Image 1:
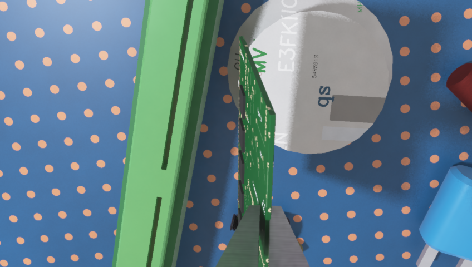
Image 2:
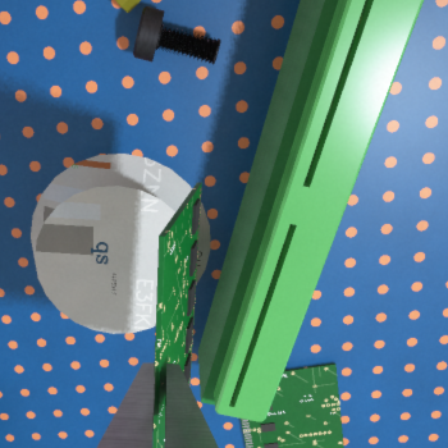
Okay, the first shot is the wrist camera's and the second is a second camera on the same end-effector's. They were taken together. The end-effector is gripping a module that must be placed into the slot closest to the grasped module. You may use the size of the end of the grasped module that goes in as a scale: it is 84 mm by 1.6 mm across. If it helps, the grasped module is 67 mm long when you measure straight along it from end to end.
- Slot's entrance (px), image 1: (177, 82)
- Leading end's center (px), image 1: (240, 135)
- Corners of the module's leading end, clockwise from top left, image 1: (239, 41), (243, 41), (241, 213), (237, 214)
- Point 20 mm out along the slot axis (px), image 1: (169, 96)
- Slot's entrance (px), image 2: (260, 323)
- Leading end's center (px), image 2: (193, 297)
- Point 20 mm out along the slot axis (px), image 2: (266, 351)
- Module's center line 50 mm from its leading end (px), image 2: (167, 360)
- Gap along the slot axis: 1.38 cm
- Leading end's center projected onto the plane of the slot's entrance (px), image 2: (192, 280)
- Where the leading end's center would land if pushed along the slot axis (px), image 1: (241, 123)
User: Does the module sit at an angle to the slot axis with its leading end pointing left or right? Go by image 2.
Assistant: Right
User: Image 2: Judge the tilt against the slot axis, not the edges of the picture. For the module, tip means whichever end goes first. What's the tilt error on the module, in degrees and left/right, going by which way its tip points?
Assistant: 8° right
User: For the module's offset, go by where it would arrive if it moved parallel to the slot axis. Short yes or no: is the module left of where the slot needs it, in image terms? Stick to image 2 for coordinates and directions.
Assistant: Yes
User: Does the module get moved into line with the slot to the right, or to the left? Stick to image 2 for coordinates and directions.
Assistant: right
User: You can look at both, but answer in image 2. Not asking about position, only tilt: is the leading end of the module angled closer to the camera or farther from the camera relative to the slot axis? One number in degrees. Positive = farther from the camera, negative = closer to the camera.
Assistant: 8
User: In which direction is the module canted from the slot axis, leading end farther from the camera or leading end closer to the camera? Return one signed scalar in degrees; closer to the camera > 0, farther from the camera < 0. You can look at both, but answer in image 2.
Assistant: -8
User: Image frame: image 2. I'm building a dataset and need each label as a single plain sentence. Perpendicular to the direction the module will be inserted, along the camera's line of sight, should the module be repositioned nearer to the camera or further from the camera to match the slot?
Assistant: It should be repositioned further from the camera.
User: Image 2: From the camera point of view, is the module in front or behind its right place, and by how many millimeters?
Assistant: In front, 23.1 mm
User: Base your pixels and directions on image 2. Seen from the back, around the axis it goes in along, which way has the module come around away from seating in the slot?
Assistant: Counterclockwise
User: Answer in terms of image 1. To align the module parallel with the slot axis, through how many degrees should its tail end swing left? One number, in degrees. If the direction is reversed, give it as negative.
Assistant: 11
